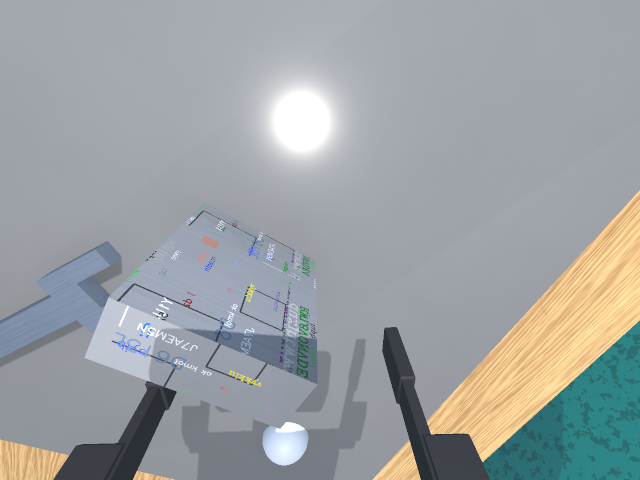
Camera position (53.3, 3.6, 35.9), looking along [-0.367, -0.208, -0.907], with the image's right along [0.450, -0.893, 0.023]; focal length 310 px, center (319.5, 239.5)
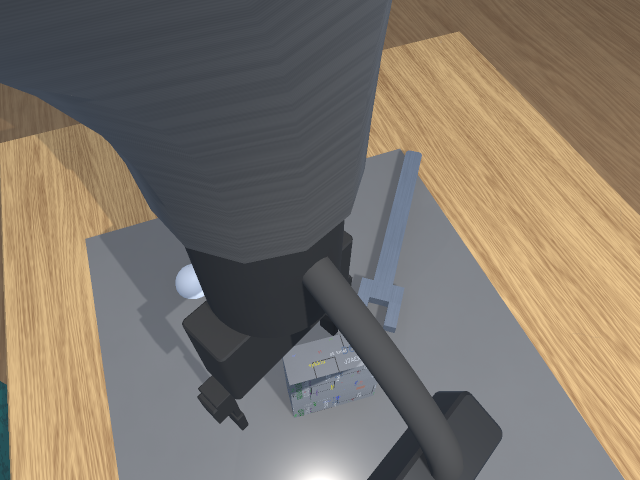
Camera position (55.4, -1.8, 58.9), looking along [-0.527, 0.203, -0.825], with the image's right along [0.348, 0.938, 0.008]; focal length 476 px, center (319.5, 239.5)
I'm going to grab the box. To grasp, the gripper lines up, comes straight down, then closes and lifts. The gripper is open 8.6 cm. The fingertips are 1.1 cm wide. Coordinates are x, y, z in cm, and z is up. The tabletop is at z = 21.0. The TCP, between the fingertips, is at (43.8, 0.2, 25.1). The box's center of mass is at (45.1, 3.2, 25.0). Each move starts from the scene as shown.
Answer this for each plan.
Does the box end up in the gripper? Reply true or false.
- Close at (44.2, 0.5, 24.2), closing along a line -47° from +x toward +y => false
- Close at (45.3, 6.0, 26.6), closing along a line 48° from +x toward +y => false
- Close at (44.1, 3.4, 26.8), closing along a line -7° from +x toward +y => true
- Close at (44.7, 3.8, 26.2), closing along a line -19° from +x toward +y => true
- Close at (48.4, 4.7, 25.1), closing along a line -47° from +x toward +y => false
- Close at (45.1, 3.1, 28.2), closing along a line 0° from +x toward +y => true
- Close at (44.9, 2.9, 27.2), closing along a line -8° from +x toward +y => true
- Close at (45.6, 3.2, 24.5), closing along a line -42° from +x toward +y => true
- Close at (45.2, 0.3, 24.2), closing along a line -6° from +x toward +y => true
